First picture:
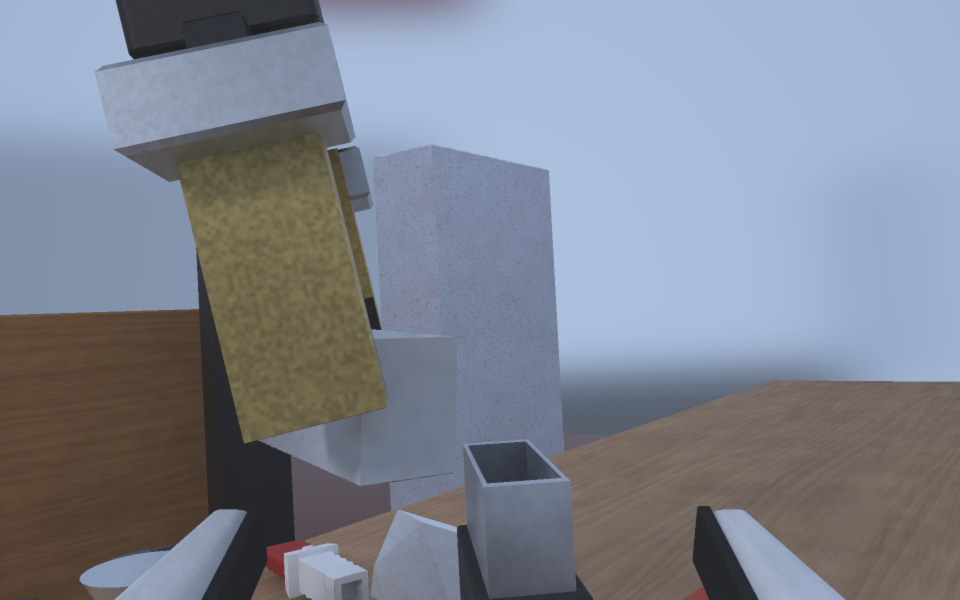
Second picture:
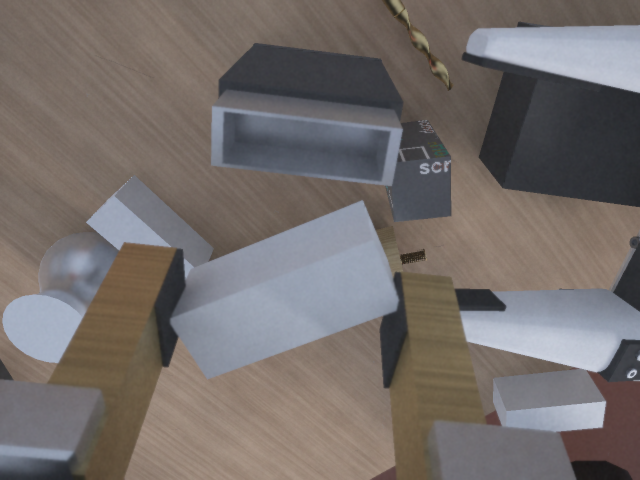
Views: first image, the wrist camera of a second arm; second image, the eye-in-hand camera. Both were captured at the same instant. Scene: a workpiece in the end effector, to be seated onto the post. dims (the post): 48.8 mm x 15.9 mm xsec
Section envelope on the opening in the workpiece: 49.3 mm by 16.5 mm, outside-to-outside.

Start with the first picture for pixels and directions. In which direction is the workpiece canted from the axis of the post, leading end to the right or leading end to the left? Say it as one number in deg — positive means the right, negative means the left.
-3
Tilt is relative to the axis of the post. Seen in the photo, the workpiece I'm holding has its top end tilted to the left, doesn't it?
No
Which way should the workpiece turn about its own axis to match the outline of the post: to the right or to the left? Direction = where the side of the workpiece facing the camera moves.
Left
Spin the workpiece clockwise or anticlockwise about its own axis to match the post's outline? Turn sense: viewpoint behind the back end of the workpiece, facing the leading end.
Clockwise
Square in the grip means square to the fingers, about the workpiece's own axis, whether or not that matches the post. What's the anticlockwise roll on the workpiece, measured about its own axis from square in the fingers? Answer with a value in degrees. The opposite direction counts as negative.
30
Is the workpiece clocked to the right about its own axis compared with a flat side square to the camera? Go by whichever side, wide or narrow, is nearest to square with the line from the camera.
Yes
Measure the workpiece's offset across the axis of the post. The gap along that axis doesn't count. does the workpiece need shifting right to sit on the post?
yes
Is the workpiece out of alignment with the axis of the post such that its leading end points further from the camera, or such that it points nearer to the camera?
Further
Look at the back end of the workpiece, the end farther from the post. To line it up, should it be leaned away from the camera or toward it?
Away
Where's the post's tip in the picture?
[508, 459]
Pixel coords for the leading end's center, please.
[346, 455]
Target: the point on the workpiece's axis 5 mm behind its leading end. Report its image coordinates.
[346, 431]
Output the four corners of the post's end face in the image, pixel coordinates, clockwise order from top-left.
[462, 443], [527, 439], [570, 480], [483, 487]
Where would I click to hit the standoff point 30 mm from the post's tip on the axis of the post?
[501, 318]
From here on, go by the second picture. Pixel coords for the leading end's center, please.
[289, 263]
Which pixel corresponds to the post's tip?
[305, 147]
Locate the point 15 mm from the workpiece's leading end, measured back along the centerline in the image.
[287, 290]
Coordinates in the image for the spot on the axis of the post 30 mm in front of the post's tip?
[298, 192]
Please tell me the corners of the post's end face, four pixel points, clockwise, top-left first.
[211, 106], [402, 128], [391, 186], [211, 165]
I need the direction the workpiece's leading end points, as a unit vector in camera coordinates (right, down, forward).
[-0.03, -0.41, 0.91]
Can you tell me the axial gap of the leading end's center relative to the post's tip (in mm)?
3.1
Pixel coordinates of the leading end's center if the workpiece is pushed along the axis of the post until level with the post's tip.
[290, 258]
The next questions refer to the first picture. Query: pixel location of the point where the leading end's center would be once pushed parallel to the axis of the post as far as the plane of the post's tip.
[347, 470]
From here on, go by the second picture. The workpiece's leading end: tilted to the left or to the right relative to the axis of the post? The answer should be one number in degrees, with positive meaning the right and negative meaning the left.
-1
